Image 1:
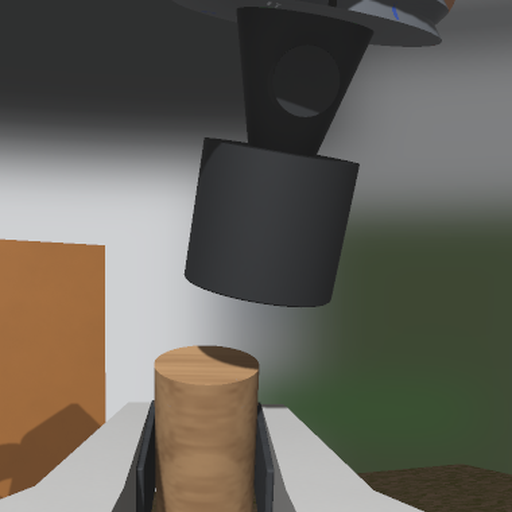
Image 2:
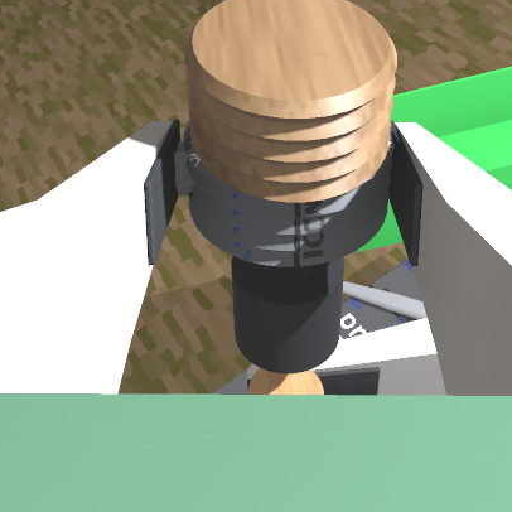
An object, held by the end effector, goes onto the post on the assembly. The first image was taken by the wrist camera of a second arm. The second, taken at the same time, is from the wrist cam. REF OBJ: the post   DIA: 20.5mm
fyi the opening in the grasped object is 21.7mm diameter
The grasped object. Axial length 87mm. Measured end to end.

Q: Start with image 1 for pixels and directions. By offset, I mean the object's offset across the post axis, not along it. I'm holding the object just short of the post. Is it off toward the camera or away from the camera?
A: It's off away from the camera.

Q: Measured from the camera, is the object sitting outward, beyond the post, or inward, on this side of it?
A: Outward

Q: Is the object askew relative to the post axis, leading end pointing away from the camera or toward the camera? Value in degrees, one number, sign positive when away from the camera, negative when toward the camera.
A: -5

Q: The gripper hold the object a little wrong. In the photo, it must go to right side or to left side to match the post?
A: Left side

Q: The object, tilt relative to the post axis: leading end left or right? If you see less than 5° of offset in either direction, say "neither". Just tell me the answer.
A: Left

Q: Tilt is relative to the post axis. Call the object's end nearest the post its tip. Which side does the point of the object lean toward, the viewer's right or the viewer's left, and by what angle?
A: The viewer's left, 8°
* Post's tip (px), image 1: (206, 364)
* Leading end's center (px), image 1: (257, 287)
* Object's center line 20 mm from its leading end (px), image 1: (276, 178)
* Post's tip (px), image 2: (286, 393)
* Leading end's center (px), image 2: (287, 331)
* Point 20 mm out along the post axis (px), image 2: (294, 352)
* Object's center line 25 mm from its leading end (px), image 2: (287, 262)
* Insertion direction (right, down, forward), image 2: [-0.10, 0.74, 0.66]
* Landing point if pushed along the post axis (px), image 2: (281, 362)
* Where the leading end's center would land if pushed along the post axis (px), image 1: (254, 363)

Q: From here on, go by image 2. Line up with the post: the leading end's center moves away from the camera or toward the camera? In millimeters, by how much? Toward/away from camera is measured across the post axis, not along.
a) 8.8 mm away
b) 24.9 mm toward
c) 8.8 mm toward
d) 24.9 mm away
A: c

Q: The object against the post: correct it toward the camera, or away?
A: toward the camera
